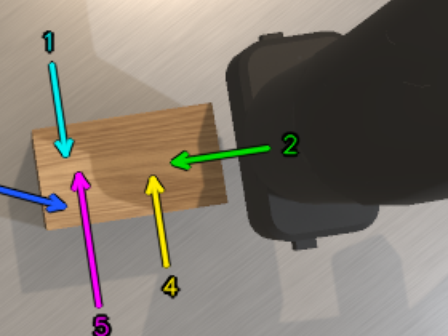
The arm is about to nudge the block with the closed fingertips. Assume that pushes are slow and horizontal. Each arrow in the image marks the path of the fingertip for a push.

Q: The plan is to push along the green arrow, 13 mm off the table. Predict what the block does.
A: It slides along with almost no turn.
